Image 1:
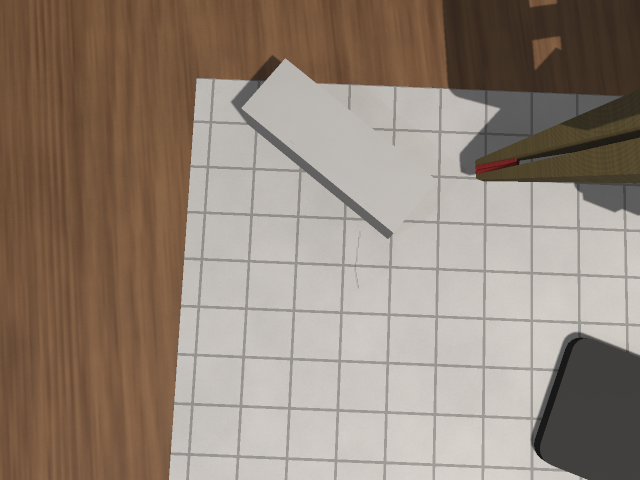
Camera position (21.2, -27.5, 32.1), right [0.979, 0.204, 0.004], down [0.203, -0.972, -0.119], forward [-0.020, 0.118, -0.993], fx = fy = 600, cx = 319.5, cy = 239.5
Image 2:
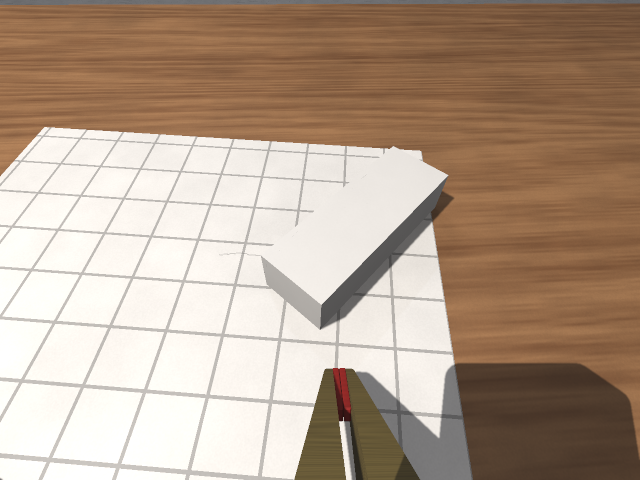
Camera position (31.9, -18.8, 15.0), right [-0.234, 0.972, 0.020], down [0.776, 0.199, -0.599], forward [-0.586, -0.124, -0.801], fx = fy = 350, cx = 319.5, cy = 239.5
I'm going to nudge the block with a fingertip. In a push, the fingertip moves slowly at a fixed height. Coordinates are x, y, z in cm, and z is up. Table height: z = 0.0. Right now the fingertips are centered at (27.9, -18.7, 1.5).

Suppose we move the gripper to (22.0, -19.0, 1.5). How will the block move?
It slides, and turns clockwise by about 15° (seen from above).
